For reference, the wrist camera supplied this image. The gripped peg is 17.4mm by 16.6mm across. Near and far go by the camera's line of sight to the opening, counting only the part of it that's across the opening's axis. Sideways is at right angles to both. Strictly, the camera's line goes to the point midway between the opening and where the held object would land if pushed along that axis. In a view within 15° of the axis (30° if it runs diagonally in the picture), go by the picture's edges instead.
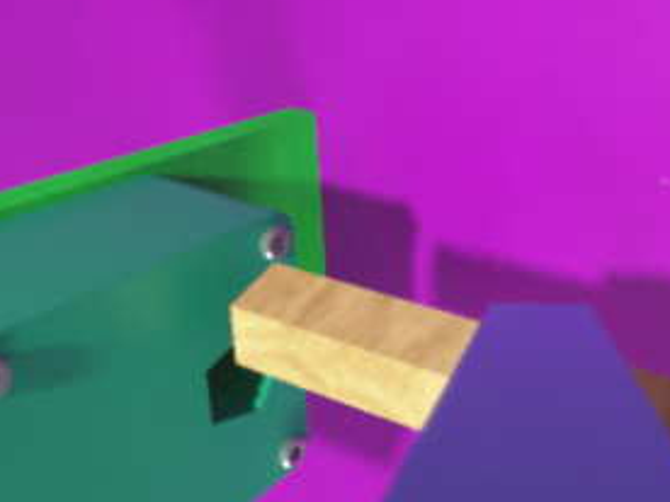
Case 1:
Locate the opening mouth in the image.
(243, 376)

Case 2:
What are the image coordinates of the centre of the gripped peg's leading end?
(266, 314)

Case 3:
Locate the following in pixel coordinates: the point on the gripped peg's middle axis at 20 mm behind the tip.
(359, 345)

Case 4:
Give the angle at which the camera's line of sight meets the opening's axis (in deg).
48

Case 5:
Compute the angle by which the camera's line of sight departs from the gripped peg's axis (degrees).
51

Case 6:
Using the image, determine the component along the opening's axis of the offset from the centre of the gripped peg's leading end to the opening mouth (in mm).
7.6

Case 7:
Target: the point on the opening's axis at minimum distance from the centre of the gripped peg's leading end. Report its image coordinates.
(273, 389)

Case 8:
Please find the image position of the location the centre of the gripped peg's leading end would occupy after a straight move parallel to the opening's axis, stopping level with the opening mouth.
(236, 303)

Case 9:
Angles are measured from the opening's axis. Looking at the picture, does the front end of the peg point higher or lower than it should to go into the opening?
lower

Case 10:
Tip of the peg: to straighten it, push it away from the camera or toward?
Away

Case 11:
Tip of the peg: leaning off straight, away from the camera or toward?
Toward

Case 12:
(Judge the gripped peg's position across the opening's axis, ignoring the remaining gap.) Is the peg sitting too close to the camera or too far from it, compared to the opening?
Too close

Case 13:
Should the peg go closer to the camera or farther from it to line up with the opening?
Farther

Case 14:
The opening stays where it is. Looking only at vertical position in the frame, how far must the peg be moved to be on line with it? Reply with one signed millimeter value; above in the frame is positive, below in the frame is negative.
-11.1 mm

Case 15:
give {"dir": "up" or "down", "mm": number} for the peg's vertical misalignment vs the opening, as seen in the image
{"dir": "up", "mm": 11.1}
